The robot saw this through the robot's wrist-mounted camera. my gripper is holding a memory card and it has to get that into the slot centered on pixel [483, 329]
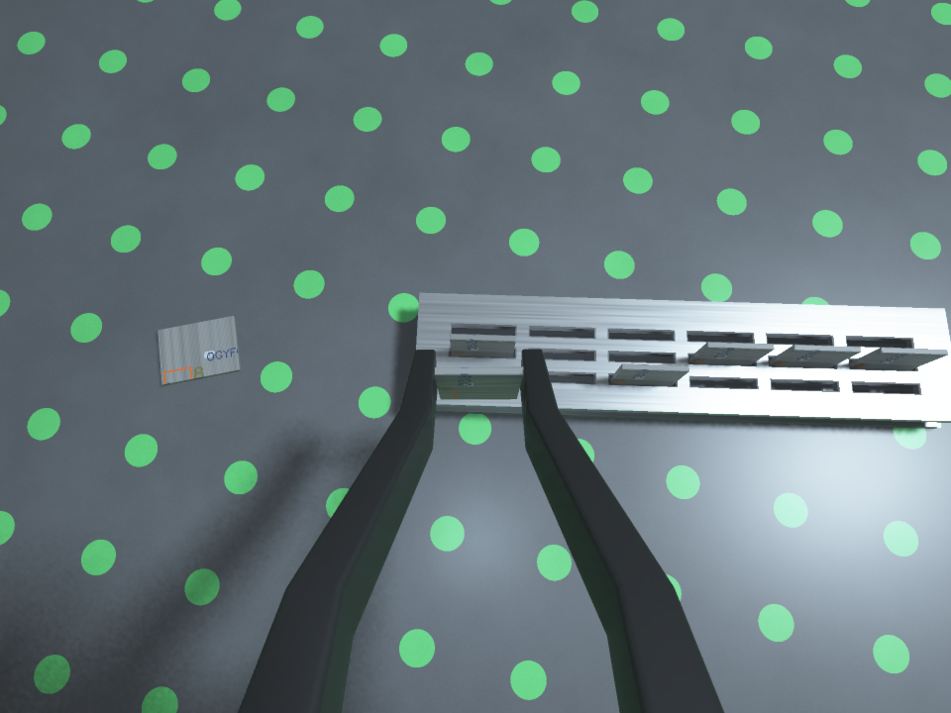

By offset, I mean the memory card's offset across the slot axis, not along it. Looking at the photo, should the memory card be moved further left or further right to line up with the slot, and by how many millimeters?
Further right, 1.9 mm
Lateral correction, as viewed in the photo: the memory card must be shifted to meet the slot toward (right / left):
Right
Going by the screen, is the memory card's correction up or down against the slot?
The correction is up on the screen.
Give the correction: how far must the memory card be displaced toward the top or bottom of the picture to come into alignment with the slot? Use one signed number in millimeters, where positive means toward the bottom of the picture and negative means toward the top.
-36.6 mm
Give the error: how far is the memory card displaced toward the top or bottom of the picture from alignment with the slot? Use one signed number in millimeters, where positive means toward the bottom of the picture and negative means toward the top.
+36.6 mm
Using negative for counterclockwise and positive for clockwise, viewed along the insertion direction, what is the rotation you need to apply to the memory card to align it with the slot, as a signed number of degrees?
+2°
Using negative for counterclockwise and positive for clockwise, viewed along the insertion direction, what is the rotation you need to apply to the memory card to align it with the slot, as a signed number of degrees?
+2°
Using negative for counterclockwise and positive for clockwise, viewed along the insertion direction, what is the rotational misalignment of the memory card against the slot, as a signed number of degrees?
-2°
